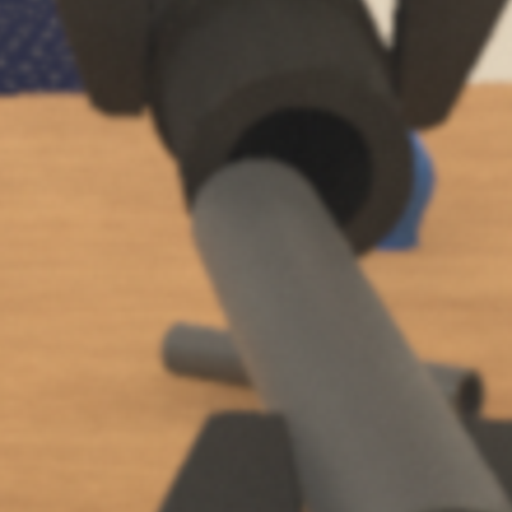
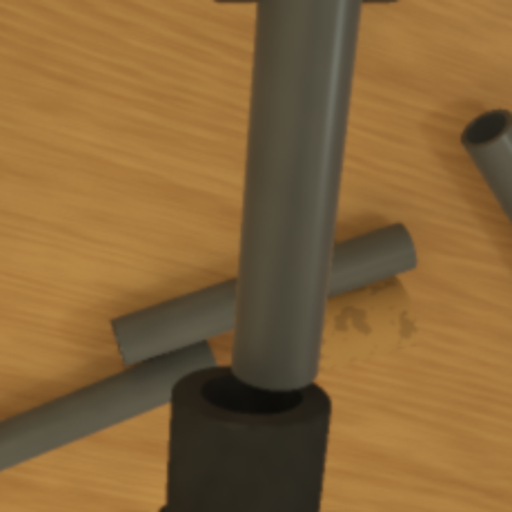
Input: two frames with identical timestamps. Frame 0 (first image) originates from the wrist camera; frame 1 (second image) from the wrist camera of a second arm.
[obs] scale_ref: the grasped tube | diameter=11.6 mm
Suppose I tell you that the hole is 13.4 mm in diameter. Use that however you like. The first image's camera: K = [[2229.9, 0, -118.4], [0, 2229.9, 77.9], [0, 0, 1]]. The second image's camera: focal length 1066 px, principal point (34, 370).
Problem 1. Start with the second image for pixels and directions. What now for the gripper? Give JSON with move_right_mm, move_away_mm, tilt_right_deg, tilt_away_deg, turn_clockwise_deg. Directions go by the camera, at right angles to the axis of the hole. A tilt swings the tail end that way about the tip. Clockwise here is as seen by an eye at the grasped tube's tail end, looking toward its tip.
{"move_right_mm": -2.8, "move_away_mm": -4.6, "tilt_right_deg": 0, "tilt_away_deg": 8, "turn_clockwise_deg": 0}
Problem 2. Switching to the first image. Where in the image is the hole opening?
(298, 175)
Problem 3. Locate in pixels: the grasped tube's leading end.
(255, 222)
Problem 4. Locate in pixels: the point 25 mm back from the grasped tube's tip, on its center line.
(306, 319)
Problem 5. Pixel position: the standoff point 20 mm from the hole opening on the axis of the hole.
(332, 275)
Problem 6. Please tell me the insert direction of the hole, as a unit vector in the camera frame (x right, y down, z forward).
[0.04, -0.37, 0.93]
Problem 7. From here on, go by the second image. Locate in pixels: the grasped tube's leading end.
(274, 368)
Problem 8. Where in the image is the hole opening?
(250, 393)
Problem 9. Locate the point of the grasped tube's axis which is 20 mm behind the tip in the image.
(287, 229)
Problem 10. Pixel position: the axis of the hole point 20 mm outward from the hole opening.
(263, 247)
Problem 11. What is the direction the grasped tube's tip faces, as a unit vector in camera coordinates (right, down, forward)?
[0.03, 0.87, 0.50]
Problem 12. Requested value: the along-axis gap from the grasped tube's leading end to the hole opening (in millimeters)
2.1
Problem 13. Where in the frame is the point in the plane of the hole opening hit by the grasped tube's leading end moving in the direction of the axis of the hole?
(273, 382)
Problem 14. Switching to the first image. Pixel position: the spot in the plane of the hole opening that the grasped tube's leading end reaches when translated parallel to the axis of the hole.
(252, 212)
